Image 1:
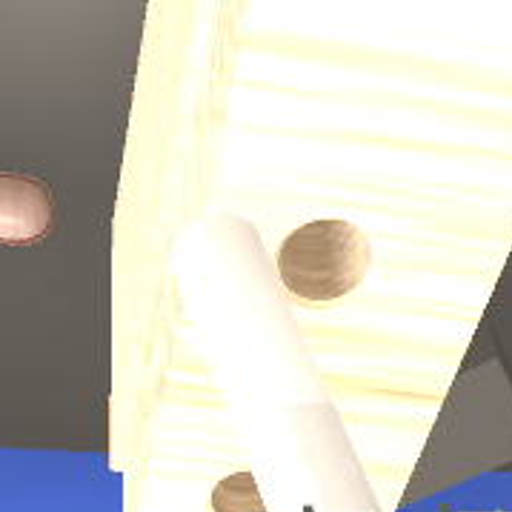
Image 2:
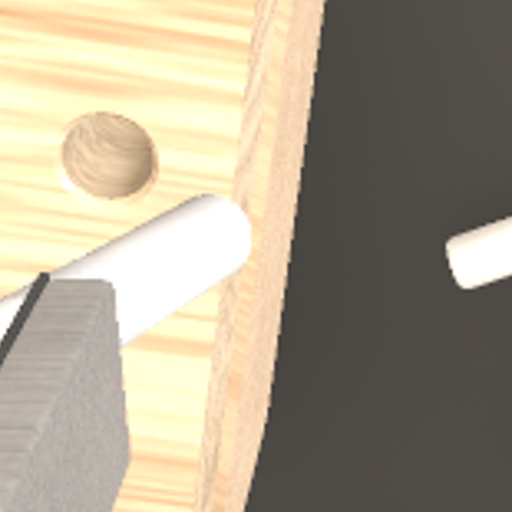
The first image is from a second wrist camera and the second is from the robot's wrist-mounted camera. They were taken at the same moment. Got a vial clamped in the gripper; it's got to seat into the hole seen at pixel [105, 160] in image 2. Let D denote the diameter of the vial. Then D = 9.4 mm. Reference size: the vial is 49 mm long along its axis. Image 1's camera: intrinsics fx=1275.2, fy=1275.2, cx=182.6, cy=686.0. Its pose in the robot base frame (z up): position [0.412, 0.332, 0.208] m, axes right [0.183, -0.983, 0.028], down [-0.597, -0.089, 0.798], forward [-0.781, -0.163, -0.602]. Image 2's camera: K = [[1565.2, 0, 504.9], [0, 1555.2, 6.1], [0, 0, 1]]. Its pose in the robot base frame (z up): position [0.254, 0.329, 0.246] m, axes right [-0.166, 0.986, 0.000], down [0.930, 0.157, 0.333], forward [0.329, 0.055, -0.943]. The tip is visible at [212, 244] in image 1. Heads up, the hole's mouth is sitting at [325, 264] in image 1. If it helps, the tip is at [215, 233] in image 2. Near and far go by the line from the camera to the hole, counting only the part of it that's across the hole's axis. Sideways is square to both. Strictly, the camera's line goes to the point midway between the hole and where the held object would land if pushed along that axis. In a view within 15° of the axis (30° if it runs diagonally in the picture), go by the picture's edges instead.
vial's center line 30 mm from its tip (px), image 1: [311, 480]
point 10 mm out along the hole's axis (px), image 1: [334, 322]
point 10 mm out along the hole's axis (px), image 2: [82, 201]
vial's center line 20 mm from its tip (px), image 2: [122, 289]
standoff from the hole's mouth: 5.5 mm
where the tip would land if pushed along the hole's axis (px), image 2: [224, 210]
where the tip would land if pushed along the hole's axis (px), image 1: [210, 213]

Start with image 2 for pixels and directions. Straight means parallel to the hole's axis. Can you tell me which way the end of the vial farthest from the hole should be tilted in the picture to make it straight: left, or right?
Right

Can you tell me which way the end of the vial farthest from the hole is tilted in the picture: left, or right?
Left

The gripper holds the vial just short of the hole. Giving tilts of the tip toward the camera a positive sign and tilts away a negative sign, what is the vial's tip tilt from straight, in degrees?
-3°

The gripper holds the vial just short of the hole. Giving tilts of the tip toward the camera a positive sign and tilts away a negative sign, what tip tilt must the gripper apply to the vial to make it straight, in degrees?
+3°

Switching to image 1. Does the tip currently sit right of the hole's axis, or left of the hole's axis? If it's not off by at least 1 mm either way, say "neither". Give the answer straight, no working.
left
